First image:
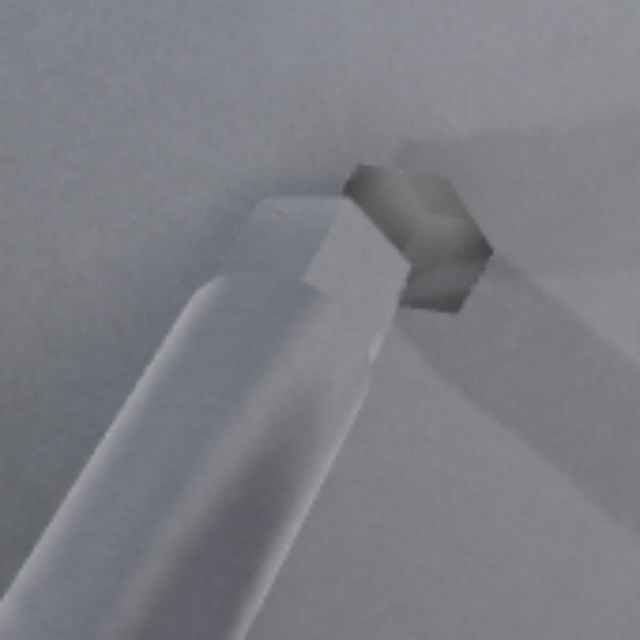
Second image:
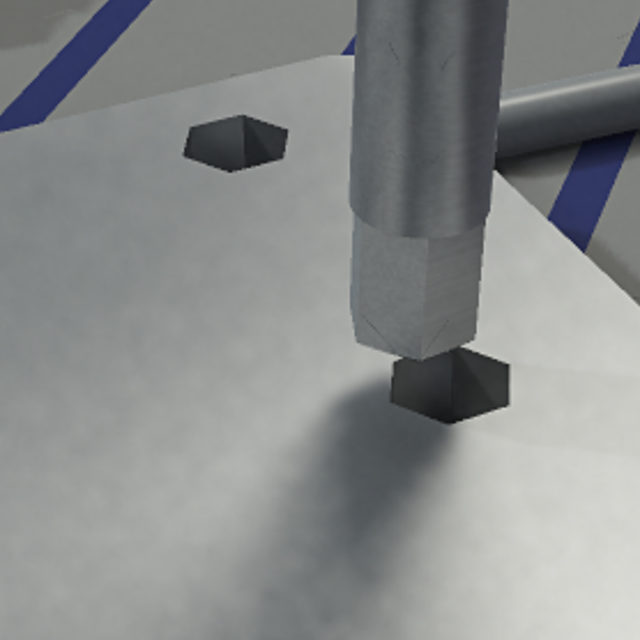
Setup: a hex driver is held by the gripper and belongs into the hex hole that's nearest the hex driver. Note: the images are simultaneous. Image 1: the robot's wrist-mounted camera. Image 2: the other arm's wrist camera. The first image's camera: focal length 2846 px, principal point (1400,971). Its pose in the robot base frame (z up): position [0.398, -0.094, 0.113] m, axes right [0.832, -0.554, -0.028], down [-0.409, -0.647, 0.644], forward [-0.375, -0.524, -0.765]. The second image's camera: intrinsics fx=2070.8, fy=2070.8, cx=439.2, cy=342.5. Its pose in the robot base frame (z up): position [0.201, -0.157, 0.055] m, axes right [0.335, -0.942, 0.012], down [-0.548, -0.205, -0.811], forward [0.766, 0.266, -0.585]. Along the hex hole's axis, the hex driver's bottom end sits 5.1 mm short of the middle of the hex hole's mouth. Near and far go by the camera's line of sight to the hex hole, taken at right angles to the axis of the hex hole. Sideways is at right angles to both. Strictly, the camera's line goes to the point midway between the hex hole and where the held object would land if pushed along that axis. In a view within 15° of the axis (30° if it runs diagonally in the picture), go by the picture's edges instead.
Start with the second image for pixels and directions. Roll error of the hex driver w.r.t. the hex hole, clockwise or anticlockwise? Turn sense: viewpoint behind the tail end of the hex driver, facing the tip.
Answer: anticlockwise
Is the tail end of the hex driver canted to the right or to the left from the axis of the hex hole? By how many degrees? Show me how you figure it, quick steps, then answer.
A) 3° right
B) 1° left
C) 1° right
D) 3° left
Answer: Tip at (411,328)
20 mm back along its center line: (428,63)
If it were straight, that would be at (412,67)
The difference has a component of 15.8 px to the right
At about 16.0 px/mm, that's 15.8 / 16.0 = 1.0 mm
Its tail end leans asin(1.0 / 20) = 3° that way, so its tip points to the left
Answer: A
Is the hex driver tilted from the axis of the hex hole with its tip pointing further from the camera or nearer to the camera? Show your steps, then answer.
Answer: If it were straight, the hex driver would be seen about 55° from end-on
It's seen about 56° from end-on
Its tail end leans 56 - 55 = 1° further from the camera, so its tip points nearer to the camera
Answer: nearer
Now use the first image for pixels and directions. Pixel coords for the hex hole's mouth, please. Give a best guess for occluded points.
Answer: (408,240)
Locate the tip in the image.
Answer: (327,263)
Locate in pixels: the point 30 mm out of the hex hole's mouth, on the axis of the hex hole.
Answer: (220,525)
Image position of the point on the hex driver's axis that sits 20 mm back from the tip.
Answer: (219,454)
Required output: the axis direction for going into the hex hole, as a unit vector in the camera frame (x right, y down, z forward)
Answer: [0.03, -0.64, 0.76]
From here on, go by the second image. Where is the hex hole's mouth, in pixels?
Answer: (450,383)
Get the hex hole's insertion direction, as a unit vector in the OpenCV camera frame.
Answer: [-0.01, 0.81, 0.59]
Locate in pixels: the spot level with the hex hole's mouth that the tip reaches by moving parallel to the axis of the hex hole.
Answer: (411,388)
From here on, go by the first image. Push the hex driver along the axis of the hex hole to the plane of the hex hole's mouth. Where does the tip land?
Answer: (356,221)
